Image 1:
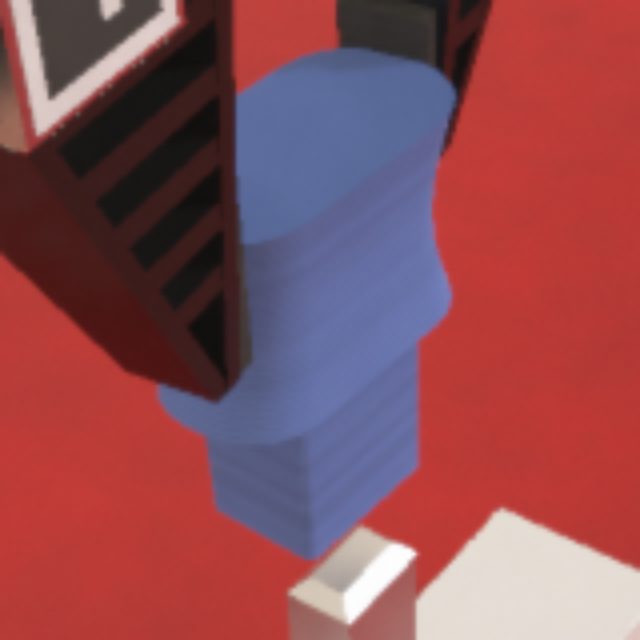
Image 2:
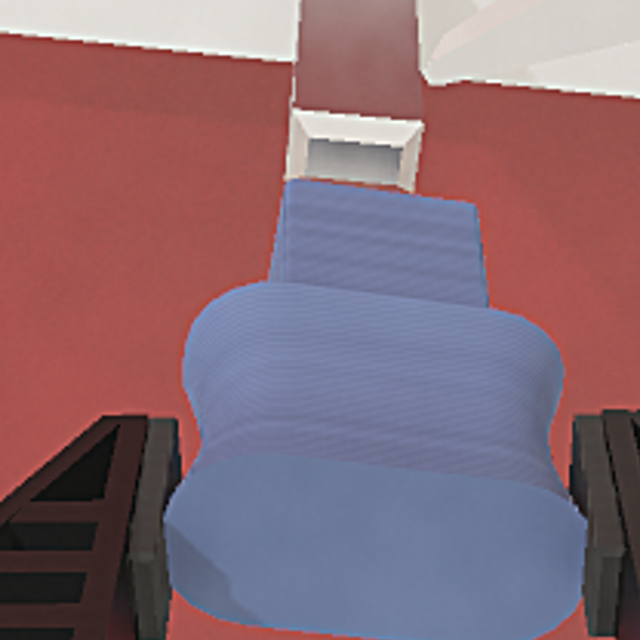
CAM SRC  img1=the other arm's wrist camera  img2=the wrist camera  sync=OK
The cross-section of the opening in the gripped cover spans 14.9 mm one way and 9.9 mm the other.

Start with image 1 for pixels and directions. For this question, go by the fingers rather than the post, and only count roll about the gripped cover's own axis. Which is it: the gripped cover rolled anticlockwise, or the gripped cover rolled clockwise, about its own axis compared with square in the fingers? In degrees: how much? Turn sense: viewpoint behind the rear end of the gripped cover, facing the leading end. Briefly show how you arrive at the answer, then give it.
Across its leading end, its midline runs from [269, 460] to [368, 513]
Square in the fingers, that would run from [262, 467] to [375, 506]
So it's rolled about 10° clockwise
Answer: clockwise, 10°

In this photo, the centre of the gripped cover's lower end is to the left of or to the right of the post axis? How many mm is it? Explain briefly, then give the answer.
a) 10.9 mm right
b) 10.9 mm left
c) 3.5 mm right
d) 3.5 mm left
Leading end at [318, 486], post at [351, 560]
Gap along the axis ≈ 11.9 mm
Pushed straight on, it lands at [322, 562]
Its miss has a component of 30.0 px to the left
Scale that way ≈ 8.63 px/mm
Offset = 30.0 / 8.63 = 3.5 mm
Answer: d

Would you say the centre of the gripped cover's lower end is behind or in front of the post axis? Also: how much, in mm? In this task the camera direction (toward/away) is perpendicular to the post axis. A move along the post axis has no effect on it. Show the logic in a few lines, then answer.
Image 1: leading end at [318, 486], post at [351, 560]
Image 2: leading end at [371, 248], post at [353, 161]
Let g be the gap along the axis, d the offset away from image 1's camera, and s the offset to the right in image 1
s ≈ -3.5 mm
In image 1 it looks 8.2 mm out along the axis: 0.7 g + 0.72 d + 0.01 s = 8.2
In image 2 it looks 1.9 mm across the axis (right is positive): -0.85 d - 0.53 s = 1.9
Solving: g = 11.8 mm, d = -0.1 mm
Answer: in front, 0.1 mm
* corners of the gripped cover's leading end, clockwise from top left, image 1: [211, 508], [323, 414], [422, 464], [311, 565]
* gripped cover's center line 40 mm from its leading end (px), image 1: [295, 162]
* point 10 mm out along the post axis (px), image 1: [349, 497]
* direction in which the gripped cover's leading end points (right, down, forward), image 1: [0.05, 0.65, 0.76]
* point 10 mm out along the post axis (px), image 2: [352, 213]
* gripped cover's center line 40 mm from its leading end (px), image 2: [378, 534]
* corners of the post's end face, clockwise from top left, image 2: [309, 137], [402, 146], [397, 185], [304, 176]
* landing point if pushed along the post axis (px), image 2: [371, 185]
